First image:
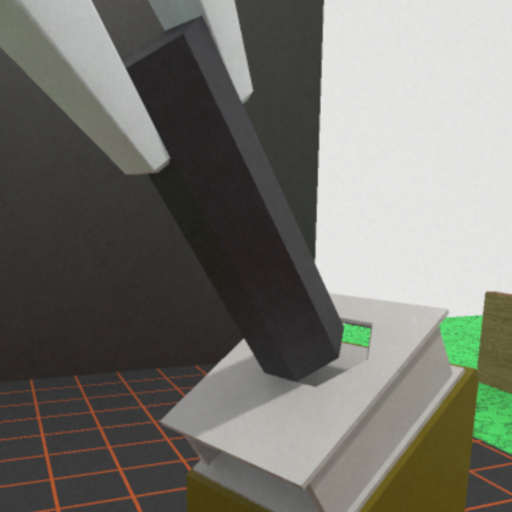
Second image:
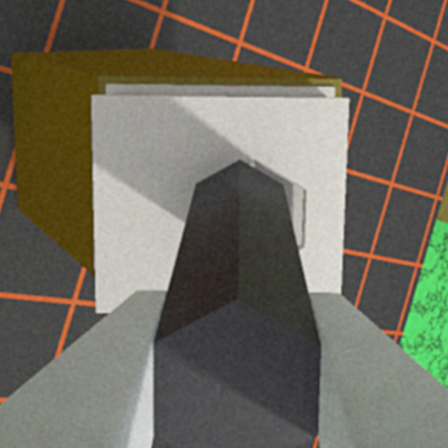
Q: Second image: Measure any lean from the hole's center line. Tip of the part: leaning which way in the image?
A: Right
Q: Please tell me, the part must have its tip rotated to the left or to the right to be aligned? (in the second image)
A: To the left.
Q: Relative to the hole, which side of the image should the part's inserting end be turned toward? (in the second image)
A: Left
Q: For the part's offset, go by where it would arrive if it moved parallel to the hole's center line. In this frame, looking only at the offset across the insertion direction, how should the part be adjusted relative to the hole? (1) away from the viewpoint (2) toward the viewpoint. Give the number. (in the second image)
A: 1
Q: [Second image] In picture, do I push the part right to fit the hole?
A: Yes
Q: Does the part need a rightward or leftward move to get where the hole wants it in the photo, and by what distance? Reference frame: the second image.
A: Rightward, 4 mm
